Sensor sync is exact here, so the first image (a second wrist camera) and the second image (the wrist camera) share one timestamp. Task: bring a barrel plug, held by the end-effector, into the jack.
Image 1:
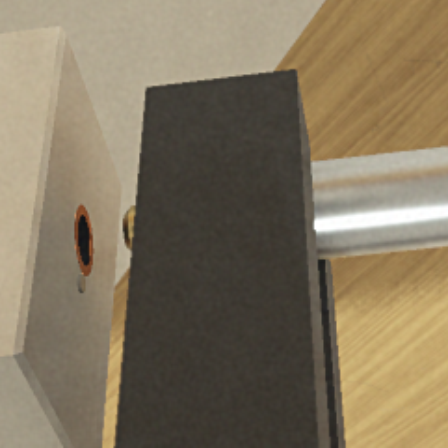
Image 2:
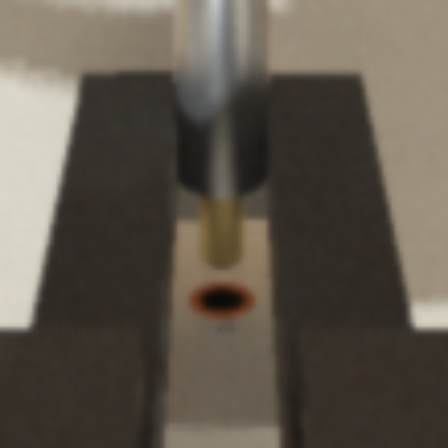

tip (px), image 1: (126, 231)
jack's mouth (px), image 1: (83, 240)
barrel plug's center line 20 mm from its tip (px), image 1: (303, 211)
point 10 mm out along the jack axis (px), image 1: (171, 230)
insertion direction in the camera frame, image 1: [-0.99, 0.13, 0.10]
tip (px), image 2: (221, 260)
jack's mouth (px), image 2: (222, 300)
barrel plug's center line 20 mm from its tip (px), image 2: (221, 104)
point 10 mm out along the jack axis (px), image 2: (222, 224)
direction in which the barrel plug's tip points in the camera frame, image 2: [0.00, 0.97, 0.25]
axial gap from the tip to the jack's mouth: 5 mm
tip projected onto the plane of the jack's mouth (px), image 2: (221, 297)
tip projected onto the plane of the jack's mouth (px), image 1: (84, 236)
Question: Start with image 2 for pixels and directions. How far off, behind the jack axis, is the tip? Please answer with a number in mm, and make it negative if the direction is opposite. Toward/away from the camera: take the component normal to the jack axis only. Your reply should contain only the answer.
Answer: 1
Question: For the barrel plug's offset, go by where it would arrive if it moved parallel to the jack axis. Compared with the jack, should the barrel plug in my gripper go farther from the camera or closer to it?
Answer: It should go closer to the camera.
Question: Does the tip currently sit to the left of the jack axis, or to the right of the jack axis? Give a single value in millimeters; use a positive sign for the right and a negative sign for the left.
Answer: 0
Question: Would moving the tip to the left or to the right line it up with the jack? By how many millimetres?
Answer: 0 mm
